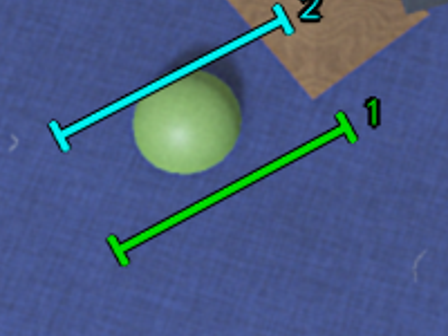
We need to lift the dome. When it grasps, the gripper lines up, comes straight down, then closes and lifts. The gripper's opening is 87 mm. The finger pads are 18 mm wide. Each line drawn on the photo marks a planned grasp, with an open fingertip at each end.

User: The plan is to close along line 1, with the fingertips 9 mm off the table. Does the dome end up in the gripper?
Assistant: No
